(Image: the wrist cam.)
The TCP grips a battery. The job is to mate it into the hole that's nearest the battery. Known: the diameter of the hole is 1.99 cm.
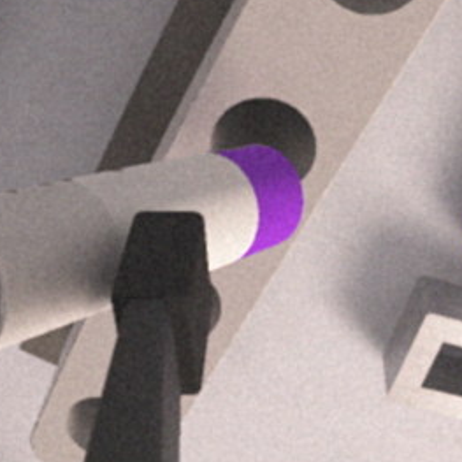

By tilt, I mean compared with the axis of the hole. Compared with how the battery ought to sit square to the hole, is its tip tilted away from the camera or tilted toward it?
Away from the camera
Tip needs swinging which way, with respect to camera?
Toward the camera.
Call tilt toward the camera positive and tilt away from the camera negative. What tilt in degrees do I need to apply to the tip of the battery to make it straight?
+12°
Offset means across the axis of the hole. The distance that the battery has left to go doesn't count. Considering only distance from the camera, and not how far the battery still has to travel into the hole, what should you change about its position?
Move it closer to the camera
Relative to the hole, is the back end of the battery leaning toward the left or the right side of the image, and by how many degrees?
Toward the left side, 32 degrees
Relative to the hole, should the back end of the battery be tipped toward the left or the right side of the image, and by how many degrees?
Toward the right side, 32 degrees
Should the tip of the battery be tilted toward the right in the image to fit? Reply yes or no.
no
